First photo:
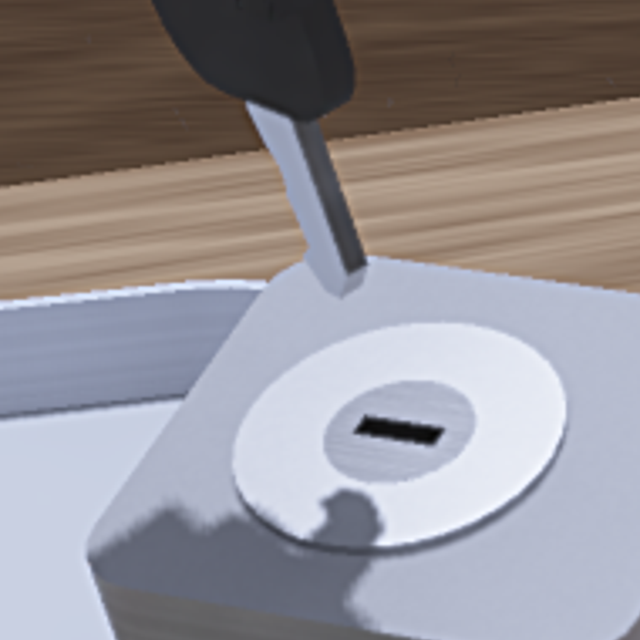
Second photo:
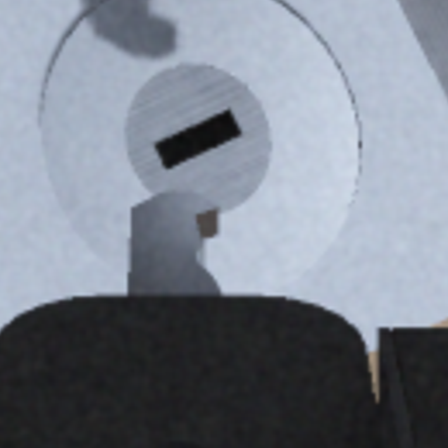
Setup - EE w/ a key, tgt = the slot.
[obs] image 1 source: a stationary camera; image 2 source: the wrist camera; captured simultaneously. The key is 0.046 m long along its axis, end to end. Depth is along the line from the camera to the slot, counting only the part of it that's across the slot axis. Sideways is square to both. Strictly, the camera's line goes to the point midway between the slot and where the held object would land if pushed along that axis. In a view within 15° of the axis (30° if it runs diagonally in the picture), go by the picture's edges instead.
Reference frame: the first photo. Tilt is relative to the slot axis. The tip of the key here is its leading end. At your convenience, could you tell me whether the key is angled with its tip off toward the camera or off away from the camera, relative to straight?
Toward
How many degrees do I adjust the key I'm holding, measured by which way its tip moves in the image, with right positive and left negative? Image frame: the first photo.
-4°
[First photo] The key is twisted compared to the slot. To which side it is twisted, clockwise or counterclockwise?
Clockwise
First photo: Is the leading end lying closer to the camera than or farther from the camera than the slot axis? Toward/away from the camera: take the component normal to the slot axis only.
Farther
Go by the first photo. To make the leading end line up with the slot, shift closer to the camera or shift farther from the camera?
Closer
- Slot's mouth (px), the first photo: (399, 431)
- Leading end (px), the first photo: (344, 289)
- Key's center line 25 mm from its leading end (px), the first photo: (252, 36)
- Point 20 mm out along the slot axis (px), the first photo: (352, 259)
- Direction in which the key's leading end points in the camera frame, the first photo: [0.22, 0.83, 0.51]
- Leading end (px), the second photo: (179, 204)
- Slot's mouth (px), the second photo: (197, 139)
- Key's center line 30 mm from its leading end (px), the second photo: (179, 395)
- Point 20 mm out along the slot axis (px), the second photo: (150, 229)
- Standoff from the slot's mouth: 16.2 mm
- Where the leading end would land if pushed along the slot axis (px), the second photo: (215, 133)
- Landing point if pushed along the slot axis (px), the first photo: (382, 427)
